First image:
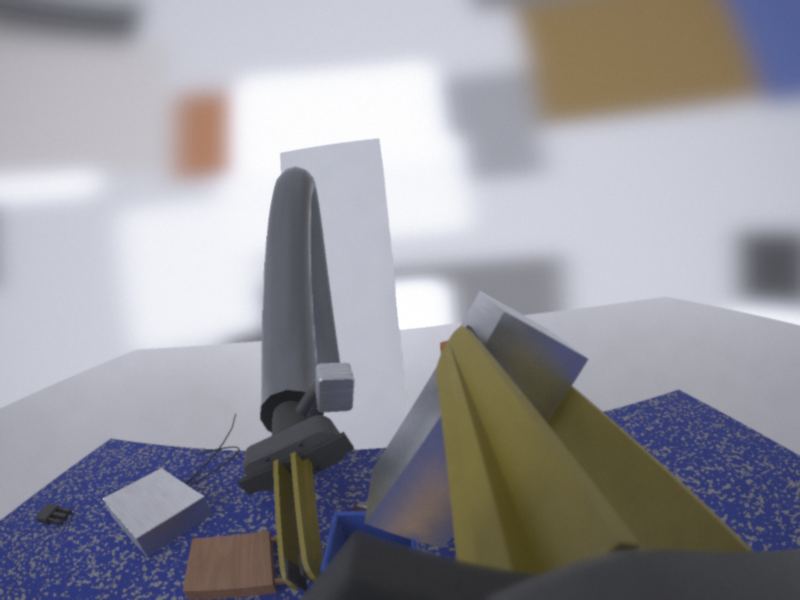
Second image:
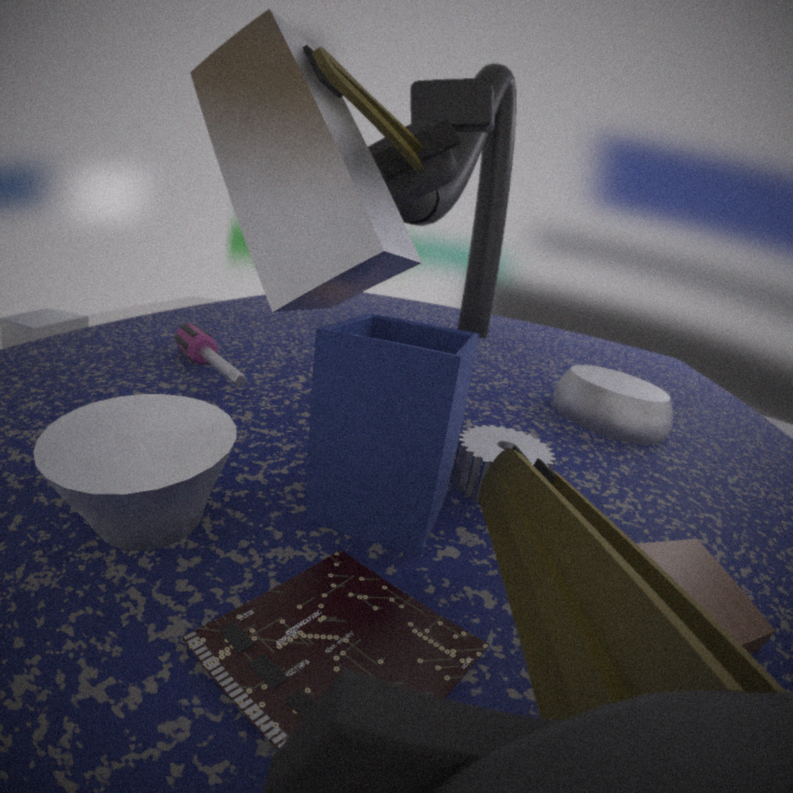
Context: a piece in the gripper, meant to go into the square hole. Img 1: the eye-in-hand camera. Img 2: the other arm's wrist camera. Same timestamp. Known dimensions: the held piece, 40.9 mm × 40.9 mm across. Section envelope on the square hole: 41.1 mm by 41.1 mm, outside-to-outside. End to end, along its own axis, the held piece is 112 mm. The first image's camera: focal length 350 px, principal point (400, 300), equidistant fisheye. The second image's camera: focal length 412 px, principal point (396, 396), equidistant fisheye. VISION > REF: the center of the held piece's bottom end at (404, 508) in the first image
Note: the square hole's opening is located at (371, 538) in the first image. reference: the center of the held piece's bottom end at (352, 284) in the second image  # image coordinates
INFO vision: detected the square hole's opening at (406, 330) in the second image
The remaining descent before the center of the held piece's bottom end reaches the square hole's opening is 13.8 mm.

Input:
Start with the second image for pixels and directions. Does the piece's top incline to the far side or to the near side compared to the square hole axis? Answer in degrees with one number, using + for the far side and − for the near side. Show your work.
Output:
If it were straight, the piece would be seen about 85° from end-on
It's seen about 102° from end-on
Its top leans 102 - 85 = 17° to the far side, so its leading end points to the near side
=> 17

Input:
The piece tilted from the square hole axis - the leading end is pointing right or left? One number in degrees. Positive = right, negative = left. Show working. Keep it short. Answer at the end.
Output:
Leading end at (352, 284)
50 mm back along its center line: (302, 165)
If it were straight, that would be at (371, 140)
The difference has a component of 70.7 px left
At about 2.85 px/mm, that's 70.7 / 2.85 = 24.8 mm
Its top leans asin(24.8 / 50) = 30° that way, so its leading end points right
=> 30

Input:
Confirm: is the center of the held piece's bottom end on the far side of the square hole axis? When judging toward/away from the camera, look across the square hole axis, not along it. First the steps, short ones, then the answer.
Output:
The second image: leading end at (352, 284), square hole at (406, 330)
The first image: leading end at (404, 508), square hole at (371, 538)
Let g be the gap along the axis, d the offset away from the second image's camera, and s the offset to the right in the second image
s ≈ -20.2 mm
In the second image it looks 13.1 mm out along the axis: 0.98 g + 0.18 d + 0.01 s = 13.1
In the first image it looks 12.4 mm out along the axis: 0.7 g - 0.71 d - 0.09 s = 12.4
Solving: g = 13.8 mm, d = -1.3 mm
=> No

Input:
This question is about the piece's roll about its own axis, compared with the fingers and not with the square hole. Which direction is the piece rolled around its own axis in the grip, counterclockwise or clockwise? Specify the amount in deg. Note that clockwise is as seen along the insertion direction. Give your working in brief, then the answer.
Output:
Across its leading end, its midline runs from (305, 309) to (405, 257)
Square in the fingers, that would run from (305, 309) to (405, 257)
So it's rolled about 0°
=> 0 degrees
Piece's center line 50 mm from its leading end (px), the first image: (456, 439)
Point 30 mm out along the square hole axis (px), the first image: (362, 496)
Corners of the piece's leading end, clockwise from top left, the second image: (272, 312), (384, 250), (422, 263), (331, 308)
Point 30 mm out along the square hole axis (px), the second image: (418, 244)
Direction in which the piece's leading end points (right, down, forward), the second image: [0.39, 0.92, 0.09]
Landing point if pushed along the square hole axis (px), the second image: (348, 324)
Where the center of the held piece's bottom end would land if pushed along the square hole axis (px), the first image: (407, 526)

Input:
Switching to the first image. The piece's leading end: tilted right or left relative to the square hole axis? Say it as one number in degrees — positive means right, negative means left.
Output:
-32

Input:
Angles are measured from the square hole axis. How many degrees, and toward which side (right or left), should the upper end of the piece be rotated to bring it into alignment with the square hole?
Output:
32° to the left

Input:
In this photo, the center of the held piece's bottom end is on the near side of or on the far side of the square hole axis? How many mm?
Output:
Far side, 5.2 mm

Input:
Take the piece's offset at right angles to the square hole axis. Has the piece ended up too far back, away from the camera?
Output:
Yes
